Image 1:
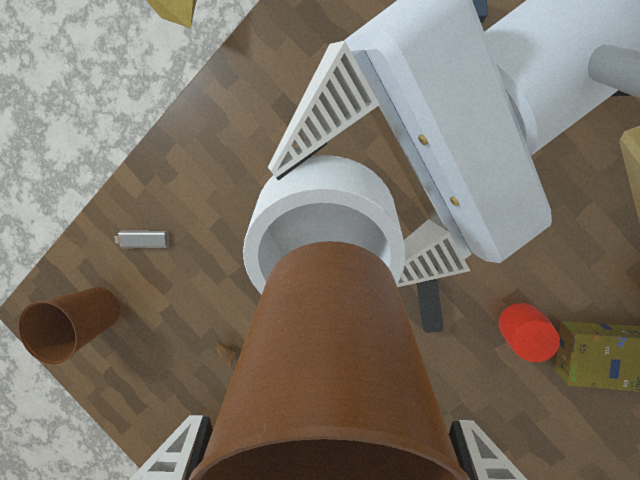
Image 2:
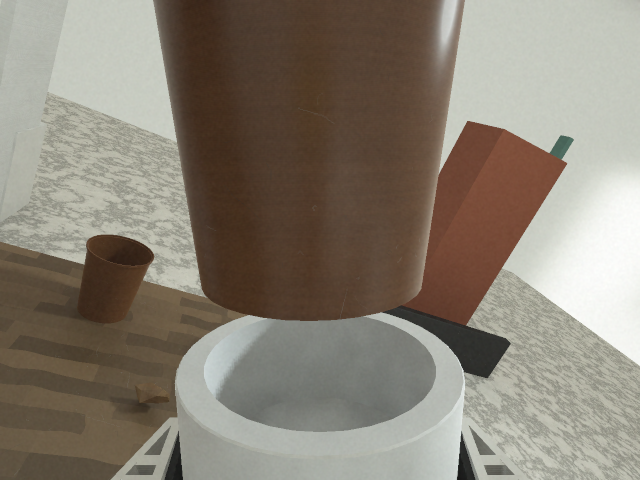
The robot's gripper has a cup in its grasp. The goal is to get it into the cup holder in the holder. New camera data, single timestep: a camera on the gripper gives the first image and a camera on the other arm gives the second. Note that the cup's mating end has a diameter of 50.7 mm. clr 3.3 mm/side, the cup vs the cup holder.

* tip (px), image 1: (330,295)
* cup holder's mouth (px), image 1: (323,261)
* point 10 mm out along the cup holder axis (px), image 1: (323,275)
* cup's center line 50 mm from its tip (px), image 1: (330,411)
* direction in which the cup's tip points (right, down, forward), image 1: [0.03, -0.55, 0.83]
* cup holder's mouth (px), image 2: (320,356)
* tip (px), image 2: (312,276)
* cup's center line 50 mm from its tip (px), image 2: (310,49)
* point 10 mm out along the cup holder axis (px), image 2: (320,319)
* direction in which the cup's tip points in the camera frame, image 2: [0.00, 0.97, 0.22]
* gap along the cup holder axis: 22.1 mm
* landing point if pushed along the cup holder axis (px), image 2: (312,361)
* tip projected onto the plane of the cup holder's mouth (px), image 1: (331,261)
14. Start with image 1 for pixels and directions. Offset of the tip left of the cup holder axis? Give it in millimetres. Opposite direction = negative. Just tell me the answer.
-3.1
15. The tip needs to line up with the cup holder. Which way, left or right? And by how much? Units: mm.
left, 3.1 mm
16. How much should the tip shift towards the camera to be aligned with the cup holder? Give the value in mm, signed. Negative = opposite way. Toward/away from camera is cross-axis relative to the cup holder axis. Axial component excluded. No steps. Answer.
0.2
